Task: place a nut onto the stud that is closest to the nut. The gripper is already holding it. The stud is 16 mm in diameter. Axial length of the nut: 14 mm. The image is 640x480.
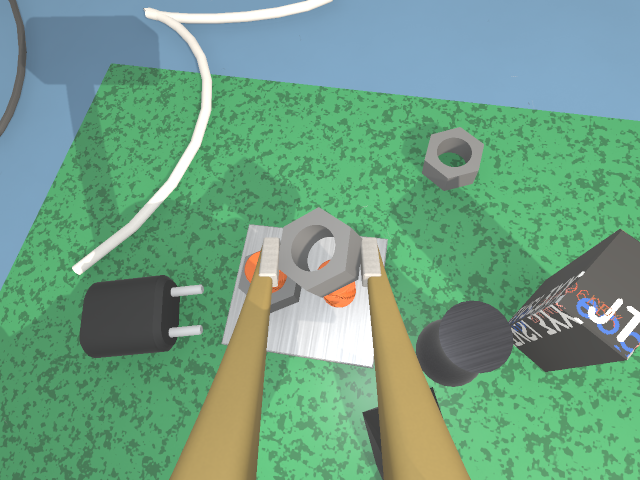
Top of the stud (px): (334, 276)
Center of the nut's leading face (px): (327, 258)
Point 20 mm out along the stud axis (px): (329, 262)
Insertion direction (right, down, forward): [0.12, 0.35, 0.93]
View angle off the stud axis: 16°
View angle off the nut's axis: 27°
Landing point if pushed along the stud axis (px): (332, 272)
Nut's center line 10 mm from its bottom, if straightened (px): (324, 249)
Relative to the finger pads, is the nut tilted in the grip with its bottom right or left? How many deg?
Right, 23°
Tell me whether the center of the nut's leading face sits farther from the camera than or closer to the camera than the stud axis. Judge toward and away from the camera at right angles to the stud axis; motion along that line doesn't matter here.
Farther
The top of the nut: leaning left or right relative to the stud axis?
Left
